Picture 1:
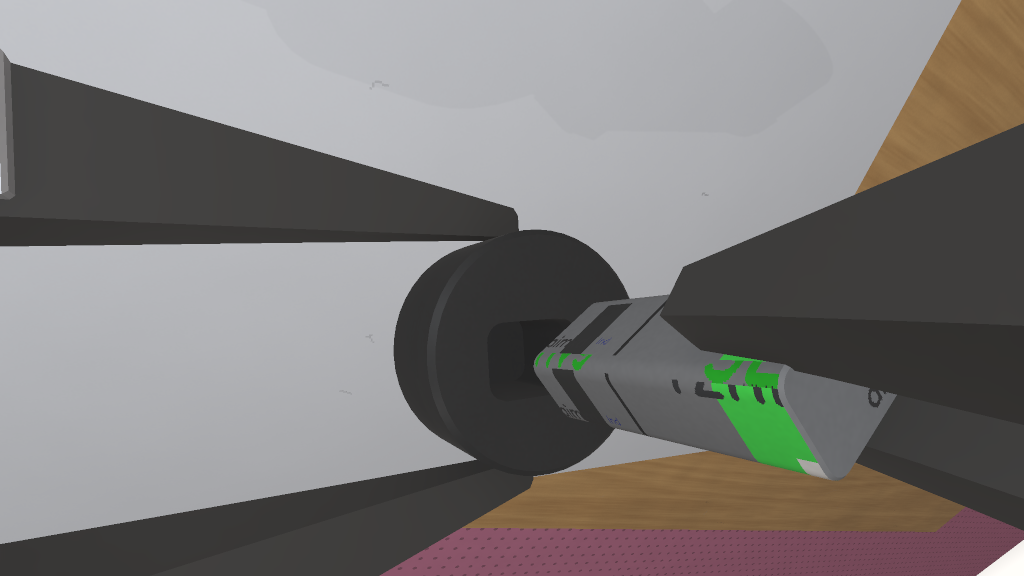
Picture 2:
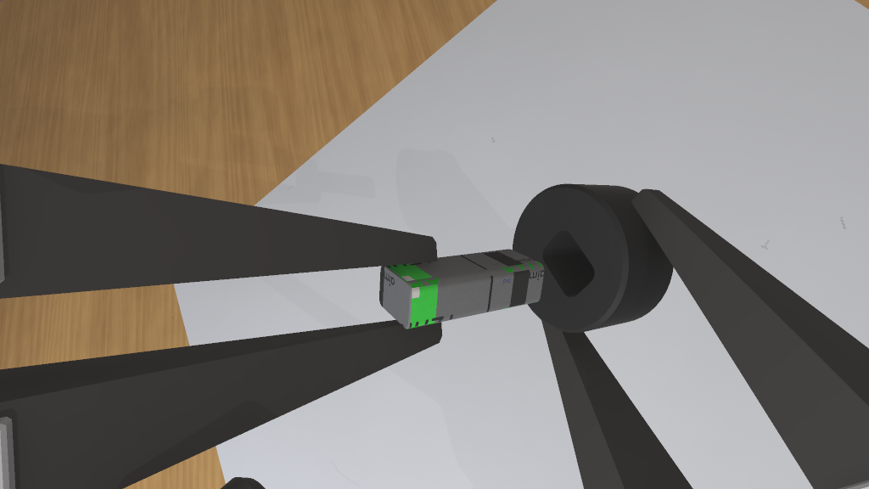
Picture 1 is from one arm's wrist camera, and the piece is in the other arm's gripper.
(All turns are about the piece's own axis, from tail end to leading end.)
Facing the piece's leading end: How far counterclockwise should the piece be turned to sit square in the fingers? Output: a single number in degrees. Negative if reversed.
-19
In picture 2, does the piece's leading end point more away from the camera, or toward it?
Away
